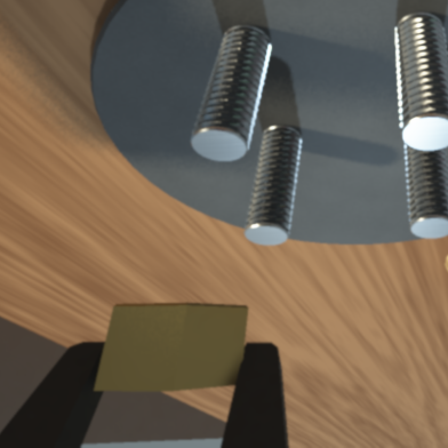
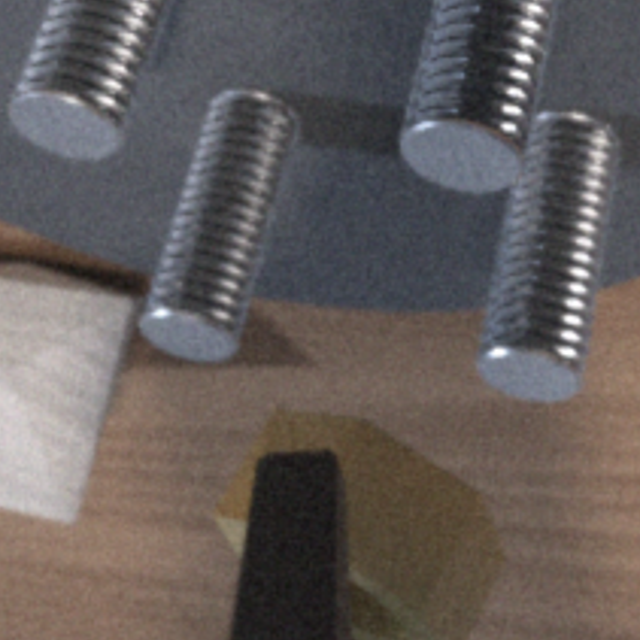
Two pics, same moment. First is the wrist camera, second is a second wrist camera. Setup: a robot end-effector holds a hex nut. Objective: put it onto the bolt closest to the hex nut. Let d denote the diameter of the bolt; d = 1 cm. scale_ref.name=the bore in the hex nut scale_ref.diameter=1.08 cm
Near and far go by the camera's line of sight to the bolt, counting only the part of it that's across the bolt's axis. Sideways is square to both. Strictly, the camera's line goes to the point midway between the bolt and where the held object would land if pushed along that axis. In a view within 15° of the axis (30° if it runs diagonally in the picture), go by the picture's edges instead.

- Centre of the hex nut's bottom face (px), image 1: (181, 306)
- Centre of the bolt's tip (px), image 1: (219, 146)
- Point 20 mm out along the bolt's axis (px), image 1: (186, 266)
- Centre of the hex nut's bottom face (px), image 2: (392, 479)
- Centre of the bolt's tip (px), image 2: (461, 159)
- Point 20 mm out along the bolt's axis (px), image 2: (406, 403)
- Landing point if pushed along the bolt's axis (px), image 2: (461, 165)
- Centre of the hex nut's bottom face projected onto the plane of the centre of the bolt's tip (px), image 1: (223, 146)
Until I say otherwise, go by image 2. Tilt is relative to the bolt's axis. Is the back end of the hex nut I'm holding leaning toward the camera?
No.
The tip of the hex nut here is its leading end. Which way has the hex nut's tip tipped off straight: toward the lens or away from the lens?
Toward the lens, by 3.6°.
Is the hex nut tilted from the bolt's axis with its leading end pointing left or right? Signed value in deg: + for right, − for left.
15.4
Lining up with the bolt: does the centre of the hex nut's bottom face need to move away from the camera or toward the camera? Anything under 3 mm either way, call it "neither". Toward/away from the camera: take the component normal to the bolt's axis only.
neither
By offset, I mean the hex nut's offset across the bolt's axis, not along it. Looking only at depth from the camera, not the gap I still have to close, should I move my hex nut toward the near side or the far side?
Toward the near side.
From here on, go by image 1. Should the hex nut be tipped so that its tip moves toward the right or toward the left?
Its tip should move toward the right.
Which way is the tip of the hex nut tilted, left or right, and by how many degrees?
Left, 5.9 degrees
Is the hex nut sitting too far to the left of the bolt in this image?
No
